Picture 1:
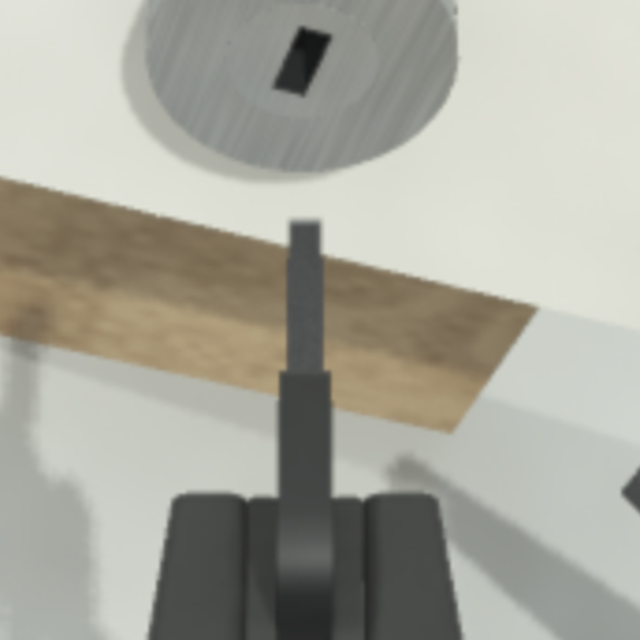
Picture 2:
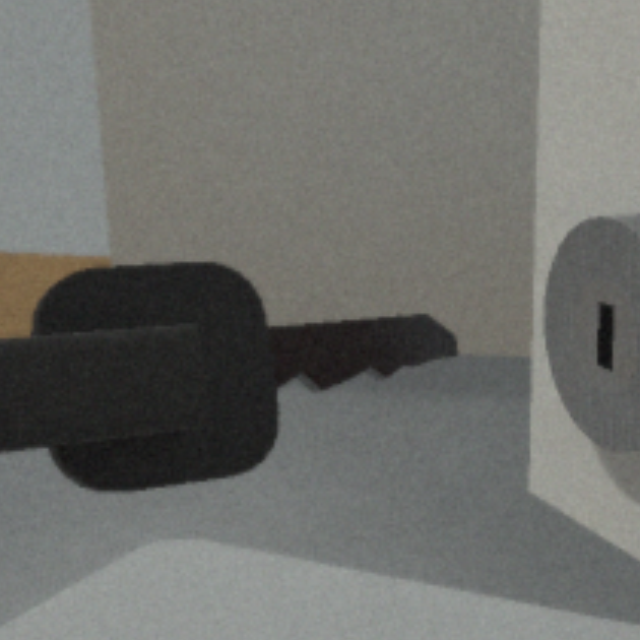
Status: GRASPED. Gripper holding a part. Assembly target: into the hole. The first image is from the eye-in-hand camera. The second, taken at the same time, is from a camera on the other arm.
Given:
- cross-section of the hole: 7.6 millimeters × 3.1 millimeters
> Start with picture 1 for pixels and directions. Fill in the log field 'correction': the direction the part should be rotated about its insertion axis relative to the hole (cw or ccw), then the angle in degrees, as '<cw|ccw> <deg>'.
cw 19.2
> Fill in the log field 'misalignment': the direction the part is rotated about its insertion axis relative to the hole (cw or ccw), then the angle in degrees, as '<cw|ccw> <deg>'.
ccw 19.2
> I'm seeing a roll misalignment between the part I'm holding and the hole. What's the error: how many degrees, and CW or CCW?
19.2° CCW
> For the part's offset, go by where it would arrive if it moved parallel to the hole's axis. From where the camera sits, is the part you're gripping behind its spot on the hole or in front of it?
In front
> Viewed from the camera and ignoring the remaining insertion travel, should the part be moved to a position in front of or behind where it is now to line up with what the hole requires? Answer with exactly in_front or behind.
behind
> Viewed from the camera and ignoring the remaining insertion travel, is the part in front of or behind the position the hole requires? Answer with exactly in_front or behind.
in_front
